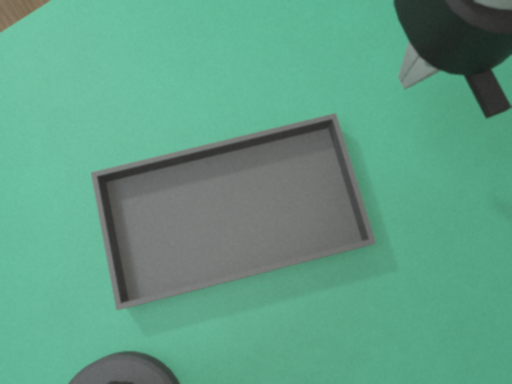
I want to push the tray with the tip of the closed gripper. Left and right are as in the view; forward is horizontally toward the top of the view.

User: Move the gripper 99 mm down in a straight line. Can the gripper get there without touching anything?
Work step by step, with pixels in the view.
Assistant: Path of the gripper's tip: (403, 82) to (365, 133)
Height above the table: 88 mm to -11 mm
After 89 mm, a finger hits the table at (367, 130).
Answer: No.
